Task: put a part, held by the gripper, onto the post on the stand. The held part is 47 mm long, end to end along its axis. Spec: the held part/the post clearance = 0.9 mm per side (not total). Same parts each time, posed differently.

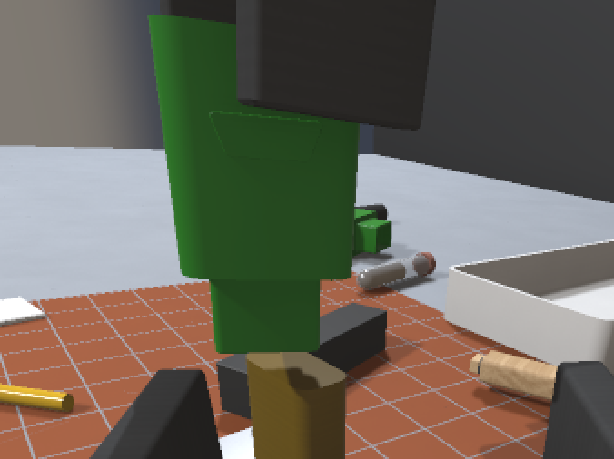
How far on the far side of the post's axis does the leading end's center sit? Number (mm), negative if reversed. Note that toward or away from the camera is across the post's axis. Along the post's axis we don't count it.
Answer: -6
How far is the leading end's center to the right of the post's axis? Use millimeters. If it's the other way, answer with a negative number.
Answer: -6
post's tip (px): (294, 365)

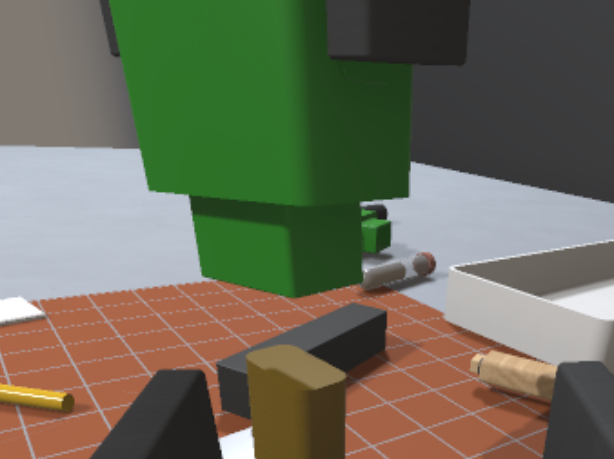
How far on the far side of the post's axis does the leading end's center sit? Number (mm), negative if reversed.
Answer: -2
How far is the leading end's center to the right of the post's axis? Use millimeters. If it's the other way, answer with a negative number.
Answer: -2
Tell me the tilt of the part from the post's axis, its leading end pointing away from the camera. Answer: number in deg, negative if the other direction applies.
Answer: -4
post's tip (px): (294, 365)

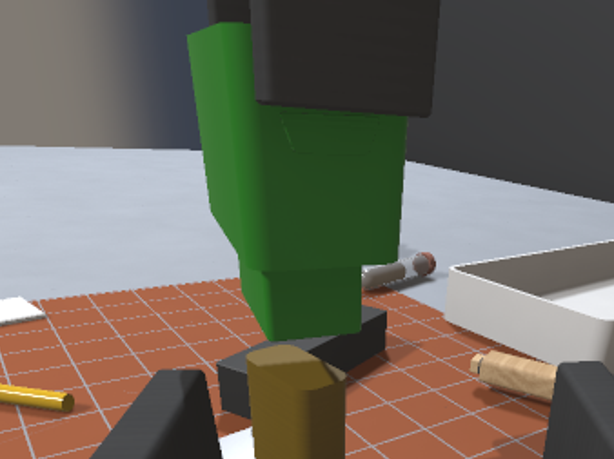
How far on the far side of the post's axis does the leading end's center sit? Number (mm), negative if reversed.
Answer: -2
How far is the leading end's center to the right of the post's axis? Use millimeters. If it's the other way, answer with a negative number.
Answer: 1
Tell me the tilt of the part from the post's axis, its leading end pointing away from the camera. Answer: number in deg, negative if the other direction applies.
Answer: 2
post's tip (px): (294, 365)

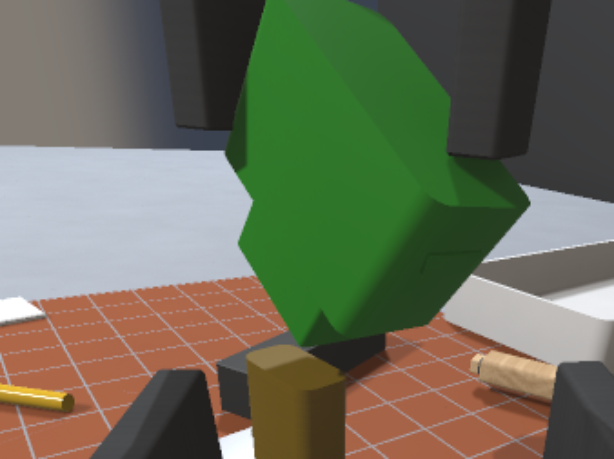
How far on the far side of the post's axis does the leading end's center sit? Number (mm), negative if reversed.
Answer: 8
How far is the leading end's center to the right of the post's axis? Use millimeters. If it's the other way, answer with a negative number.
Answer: 2
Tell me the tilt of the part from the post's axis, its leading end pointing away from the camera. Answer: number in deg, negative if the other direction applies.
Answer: 27
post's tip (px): (294, 365)

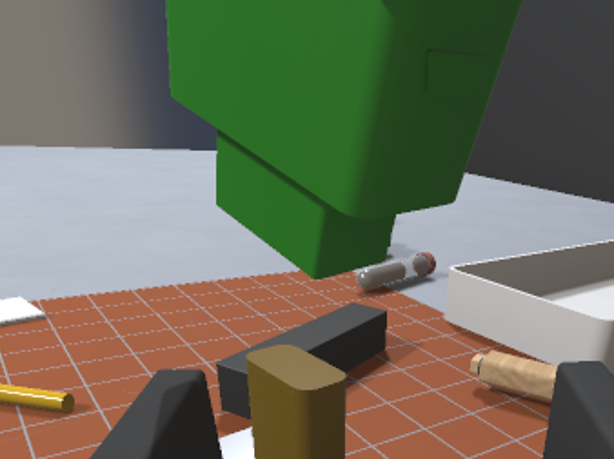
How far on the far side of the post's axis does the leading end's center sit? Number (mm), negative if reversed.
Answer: -4
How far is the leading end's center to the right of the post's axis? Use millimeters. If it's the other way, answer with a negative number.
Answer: 2
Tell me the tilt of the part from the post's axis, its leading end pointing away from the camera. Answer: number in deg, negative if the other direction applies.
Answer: 15
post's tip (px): (294, 365)

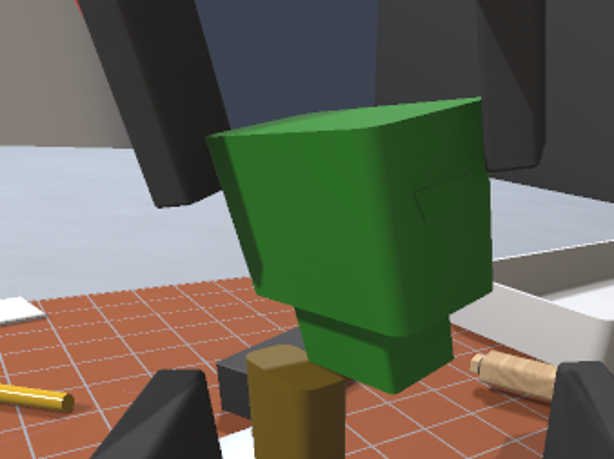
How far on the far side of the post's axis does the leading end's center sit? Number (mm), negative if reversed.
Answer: -3
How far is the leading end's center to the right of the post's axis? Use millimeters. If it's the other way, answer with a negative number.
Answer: 19
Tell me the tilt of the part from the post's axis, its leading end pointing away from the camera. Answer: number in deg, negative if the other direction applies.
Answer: 2
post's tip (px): (294, 365)

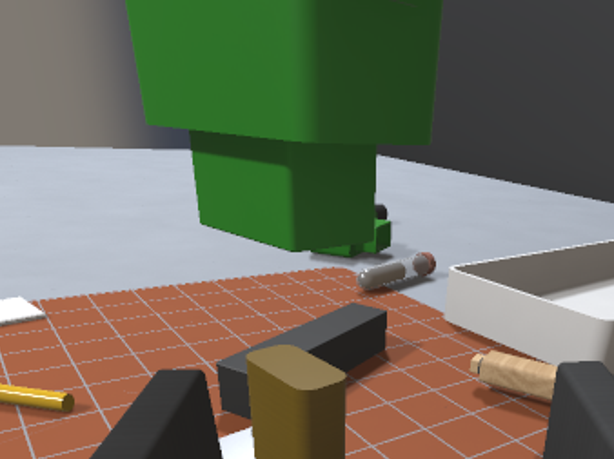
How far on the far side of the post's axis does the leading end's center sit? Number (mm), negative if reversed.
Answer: -8
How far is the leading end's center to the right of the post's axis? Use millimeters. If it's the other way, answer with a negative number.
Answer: -1
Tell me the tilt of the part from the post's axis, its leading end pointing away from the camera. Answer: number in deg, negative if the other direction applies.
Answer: -1
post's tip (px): (294, 365)

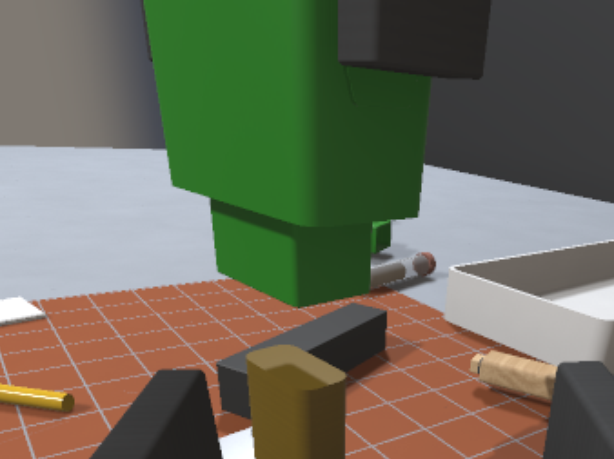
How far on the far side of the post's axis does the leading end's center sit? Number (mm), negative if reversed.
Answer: 0
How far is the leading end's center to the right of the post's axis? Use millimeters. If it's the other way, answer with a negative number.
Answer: 0
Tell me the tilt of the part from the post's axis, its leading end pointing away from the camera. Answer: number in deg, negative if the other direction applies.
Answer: 0
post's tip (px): (294, 365)
